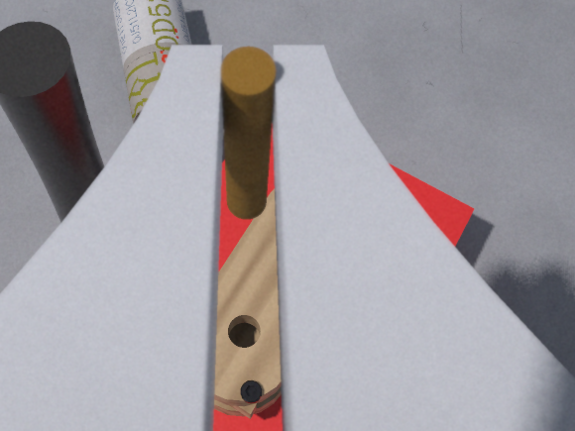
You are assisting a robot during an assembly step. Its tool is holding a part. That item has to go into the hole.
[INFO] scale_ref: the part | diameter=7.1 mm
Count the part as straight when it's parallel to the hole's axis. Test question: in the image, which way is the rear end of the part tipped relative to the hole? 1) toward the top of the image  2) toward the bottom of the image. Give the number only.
2

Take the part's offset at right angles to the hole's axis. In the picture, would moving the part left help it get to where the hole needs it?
Yes

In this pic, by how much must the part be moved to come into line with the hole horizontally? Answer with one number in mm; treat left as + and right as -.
+1 mm

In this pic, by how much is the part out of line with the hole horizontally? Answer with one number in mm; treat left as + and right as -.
-1 mm
